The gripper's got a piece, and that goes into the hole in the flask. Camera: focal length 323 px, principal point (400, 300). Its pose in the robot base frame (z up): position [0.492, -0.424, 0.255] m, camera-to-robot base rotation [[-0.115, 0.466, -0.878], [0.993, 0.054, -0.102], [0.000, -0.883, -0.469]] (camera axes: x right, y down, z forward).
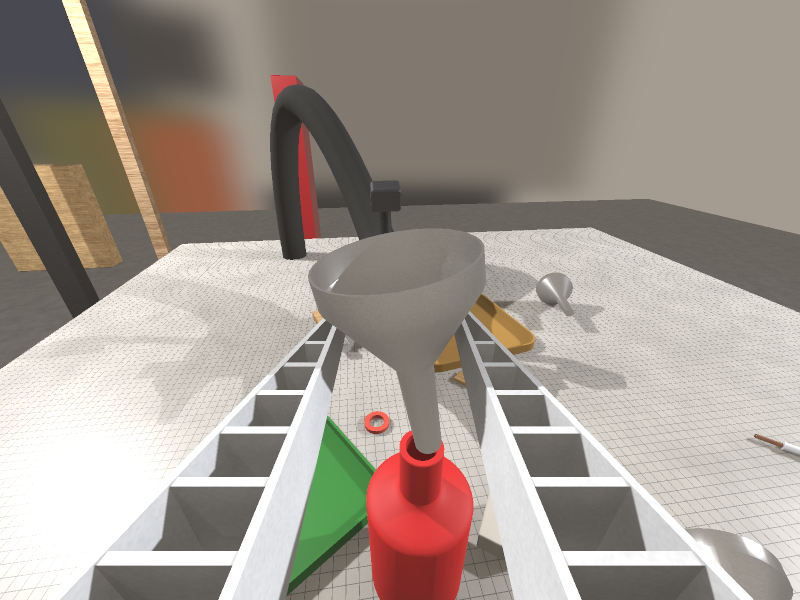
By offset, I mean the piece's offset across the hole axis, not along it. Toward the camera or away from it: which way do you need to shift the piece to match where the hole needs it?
Away

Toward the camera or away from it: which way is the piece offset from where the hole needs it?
Toward

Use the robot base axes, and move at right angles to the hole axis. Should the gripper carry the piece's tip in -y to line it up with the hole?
yes

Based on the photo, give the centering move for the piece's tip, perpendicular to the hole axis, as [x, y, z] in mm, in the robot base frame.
[-14.1, -2.9, 0.0]

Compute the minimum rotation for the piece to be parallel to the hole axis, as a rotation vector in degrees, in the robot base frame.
[-9, -1, 0]

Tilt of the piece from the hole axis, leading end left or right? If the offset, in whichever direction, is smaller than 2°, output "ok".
right

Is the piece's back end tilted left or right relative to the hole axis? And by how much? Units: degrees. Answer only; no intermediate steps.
left, 9°

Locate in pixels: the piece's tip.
(428, 441)

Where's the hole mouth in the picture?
(421, 446)

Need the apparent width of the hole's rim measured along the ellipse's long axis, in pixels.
32 px

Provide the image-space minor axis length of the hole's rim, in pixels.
28 px

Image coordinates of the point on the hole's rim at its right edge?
(437, 447)

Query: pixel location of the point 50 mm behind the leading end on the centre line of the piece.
(411, 346)

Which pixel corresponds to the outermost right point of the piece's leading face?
(441, 441)

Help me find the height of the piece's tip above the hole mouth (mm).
21 mm

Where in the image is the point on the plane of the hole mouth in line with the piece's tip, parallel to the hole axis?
(426, 473)

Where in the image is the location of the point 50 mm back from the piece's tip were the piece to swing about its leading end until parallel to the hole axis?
(434, 345)

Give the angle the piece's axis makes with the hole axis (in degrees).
9°
